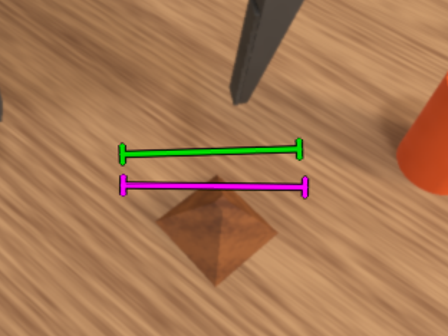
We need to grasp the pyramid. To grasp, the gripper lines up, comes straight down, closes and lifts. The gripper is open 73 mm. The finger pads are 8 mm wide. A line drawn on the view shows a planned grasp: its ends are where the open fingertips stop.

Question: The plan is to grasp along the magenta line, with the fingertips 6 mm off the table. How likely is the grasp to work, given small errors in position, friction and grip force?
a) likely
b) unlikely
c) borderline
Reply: b
